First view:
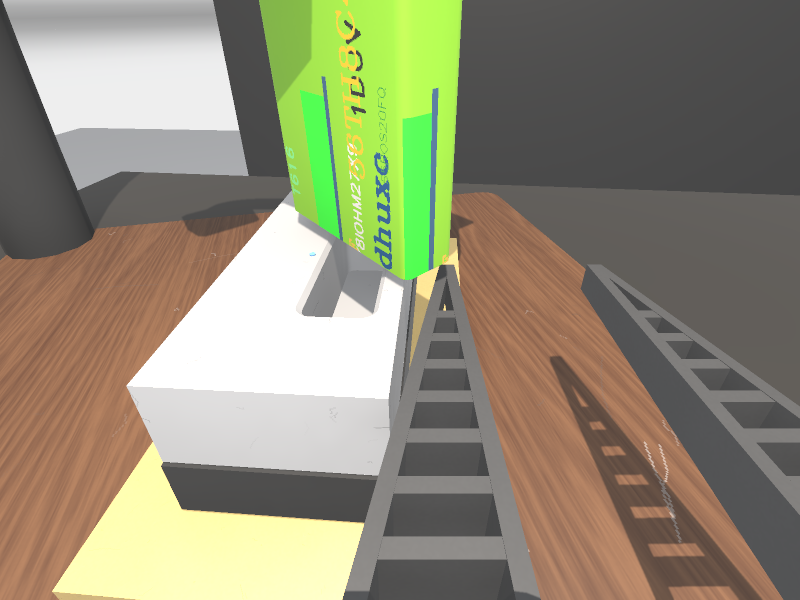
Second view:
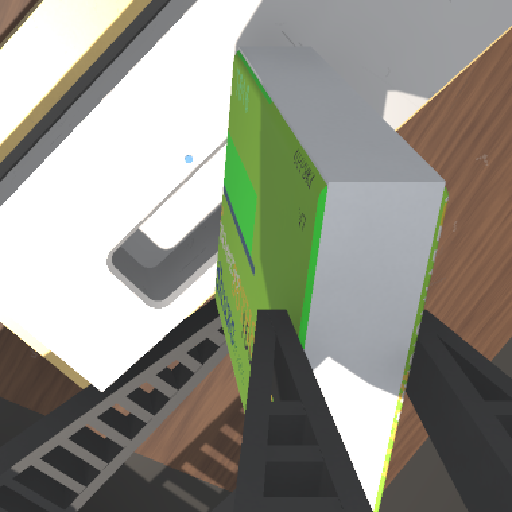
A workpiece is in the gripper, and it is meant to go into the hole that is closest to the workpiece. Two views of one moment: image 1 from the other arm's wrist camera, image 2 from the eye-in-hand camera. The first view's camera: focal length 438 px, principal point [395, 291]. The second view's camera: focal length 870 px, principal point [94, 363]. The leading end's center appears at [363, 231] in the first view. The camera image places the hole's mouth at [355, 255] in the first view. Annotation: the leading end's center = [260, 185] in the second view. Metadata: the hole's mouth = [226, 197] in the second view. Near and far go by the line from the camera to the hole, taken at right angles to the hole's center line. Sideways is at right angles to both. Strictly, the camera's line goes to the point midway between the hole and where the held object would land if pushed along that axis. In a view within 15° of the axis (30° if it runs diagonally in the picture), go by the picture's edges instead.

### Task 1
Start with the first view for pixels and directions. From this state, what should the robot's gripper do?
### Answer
Tilt the workpiece's tail end 3.4° further from the camera, pivoting on its leading end. Twist it 44.5° clockwise, as seen from its tail end. Move the workpiece 3.3 mm to the left and 7.5 mm nearer to the camera. Then guide it straight in.
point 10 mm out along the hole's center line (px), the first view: [352, 226]
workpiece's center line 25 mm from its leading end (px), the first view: [358, 154]
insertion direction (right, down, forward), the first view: [0.02, 0.85, 0.53]
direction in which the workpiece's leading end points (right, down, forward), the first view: [0.03, 0.81, 0.58]
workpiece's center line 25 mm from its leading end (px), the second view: [280, 226]
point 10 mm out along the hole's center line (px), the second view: [234, 211]
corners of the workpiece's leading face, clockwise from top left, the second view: [234, 46], [315, 46], [283, 303], [213, 303]
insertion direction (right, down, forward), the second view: [-0.04, -0.49, 0.87]
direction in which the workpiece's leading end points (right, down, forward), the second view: [0.00, -0.52, 0.85]
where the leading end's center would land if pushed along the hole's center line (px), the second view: [256, 179]
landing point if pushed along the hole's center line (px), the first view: [364, 244]
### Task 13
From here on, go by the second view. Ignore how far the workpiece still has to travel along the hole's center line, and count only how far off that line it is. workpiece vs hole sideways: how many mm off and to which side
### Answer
8.2 mm, right
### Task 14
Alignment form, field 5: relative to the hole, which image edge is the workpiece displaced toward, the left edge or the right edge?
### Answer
Right edge
